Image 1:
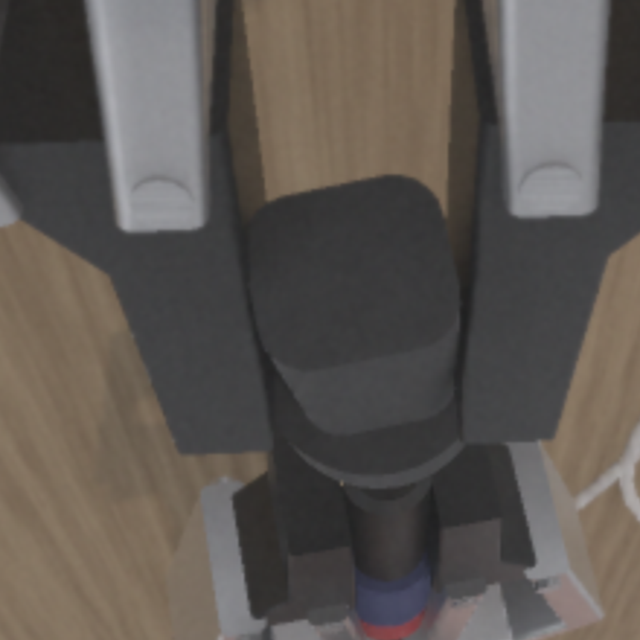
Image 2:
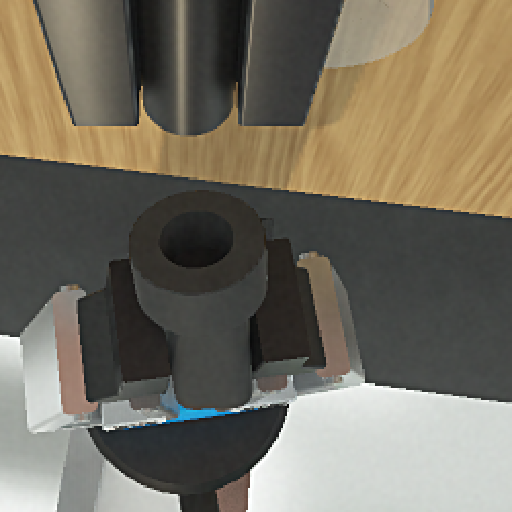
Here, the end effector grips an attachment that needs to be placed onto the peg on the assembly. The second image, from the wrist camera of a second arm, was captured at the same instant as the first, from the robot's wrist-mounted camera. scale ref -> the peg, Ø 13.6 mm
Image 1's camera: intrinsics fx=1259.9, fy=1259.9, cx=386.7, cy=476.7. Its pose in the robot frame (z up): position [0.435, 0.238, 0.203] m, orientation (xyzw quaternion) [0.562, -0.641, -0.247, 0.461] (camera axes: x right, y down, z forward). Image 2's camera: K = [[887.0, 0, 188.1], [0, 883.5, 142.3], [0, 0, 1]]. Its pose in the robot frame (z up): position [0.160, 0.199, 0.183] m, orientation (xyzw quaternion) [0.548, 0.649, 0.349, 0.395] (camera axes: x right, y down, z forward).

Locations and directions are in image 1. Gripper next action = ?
Tilt the attachment's back end 3 degrees right and 13 degrees away from the camera, pivoting on its leading end. Move the attachment 0.9 mm right and 3.0 mm away from the camera. Then slide it straight on.
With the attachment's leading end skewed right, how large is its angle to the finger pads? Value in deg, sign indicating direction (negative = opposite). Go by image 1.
3
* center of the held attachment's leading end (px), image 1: [378, 382]
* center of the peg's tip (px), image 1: [386, 468]
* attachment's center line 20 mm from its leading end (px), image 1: [369, 344]
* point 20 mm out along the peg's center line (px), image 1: [386, 414]
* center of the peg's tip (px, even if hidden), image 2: [188, 105]
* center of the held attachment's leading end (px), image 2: [196, 238]
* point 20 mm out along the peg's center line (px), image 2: [188, 176]
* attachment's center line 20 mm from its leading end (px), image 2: [204, 305]
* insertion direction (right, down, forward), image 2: [0.00, -0.57, -0.82]
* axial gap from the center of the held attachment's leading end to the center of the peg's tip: 36.7 mm
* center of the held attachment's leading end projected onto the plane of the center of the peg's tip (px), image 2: [198, 120]
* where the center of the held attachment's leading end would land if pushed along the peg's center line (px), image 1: [380, 487]
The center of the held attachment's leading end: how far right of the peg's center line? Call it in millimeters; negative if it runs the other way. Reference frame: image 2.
1.5
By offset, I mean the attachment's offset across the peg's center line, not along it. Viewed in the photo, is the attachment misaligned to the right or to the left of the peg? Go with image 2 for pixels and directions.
Right
